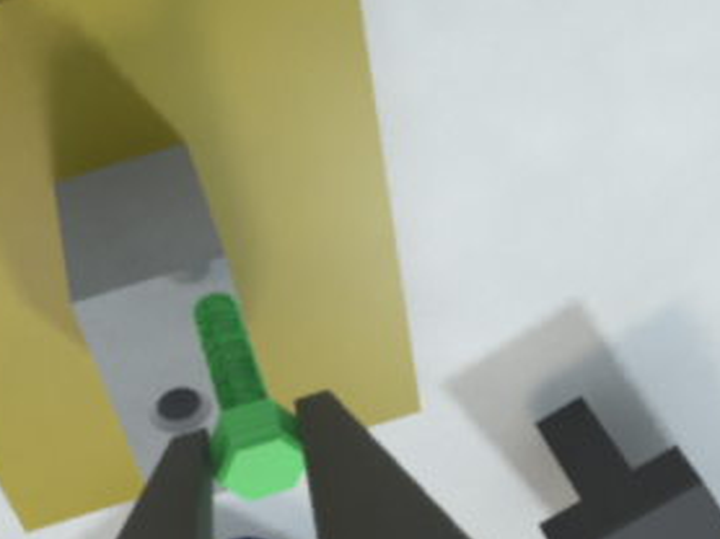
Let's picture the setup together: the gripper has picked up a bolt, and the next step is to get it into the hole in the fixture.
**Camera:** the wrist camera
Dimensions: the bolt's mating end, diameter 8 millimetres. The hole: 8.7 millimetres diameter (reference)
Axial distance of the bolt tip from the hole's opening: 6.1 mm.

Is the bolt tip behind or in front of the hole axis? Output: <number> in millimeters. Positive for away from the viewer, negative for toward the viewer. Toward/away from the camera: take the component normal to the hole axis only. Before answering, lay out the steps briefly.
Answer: Tip at x=215, y=309, hole at x=180, y=410
Gap along the axis ≈ 6.1 mm
Pushed straight in, it lands at x=208, y=287
Its miss has a component of 111.1 px toward the viewer
Scale that way ≈ 4.1 px/mm
Offset = 111.1 / 4.1 = 27.1 mm
Final answer: -27.1
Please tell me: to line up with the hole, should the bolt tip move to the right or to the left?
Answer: left
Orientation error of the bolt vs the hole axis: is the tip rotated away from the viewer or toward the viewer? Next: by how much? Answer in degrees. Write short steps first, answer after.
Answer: Tip at x=215, y=309
30 mm back along its center line: x=255, y=437
If it were straight, that would be at x=255, y=437
The difference has a component of 0.0 px away from the viewer
At about 4.67 px/mm, that's 0.0 / 4.67 = 0.0 mm
Its rear end leans asin(0.0 / 30) = 0° that way
Final answer: 0°
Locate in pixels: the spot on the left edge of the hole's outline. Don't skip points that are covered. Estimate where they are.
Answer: x=158, y=416
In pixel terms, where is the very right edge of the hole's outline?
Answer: x=202, y=404
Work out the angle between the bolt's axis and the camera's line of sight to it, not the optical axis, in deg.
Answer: 41°
